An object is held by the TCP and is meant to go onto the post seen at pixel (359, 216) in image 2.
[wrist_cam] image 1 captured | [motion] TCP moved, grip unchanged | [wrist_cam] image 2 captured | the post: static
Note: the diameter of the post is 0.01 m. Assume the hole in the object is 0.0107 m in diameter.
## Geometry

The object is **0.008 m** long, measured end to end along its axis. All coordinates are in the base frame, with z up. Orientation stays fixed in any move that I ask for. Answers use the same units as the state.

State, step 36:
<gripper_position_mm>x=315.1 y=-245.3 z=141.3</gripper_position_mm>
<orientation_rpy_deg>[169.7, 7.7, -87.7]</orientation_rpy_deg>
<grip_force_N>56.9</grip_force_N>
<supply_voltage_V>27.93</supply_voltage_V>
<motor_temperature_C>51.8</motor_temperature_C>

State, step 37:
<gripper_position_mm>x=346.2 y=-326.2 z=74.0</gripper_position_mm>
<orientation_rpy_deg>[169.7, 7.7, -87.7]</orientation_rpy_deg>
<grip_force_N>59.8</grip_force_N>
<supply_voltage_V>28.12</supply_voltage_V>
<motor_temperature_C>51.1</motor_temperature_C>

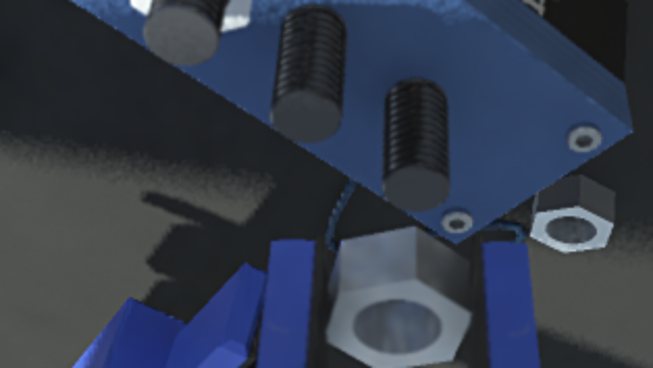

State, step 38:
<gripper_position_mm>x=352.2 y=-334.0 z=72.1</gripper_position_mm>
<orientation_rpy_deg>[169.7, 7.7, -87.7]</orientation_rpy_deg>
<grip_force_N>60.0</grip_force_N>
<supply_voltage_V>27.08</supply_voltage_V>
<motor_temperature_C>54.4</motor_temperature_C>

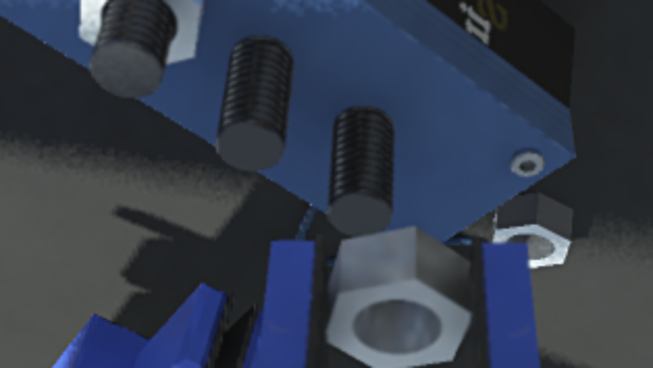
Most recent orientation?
[169.7, 7.7, -87.7]

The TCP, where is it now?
x=352.2 y=-334.0 z=72.1

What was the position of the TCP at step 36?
x=315.1 y=-245.3 z=141.3
